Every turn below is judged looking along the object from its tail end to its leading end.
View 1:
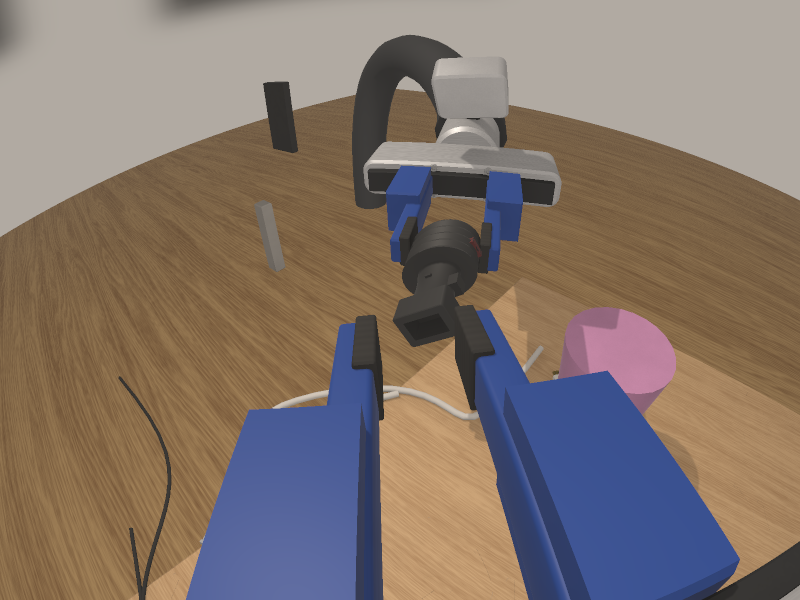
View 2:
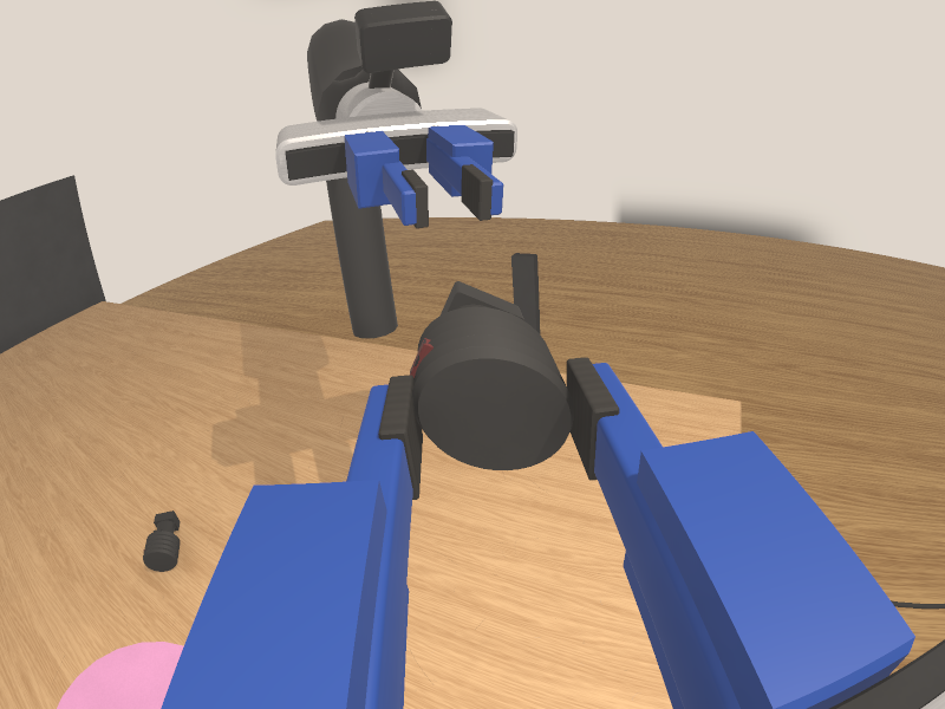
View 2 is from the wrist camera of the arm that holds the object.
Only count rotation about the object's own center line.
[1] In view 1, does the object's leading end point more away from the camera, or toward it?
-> toward

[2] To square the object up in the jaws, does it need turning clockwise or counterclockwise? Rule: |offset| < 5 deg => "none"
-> counterclockwise

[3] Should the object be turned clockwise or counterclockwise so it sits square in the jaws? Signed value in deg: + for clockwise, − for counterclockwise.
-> -29
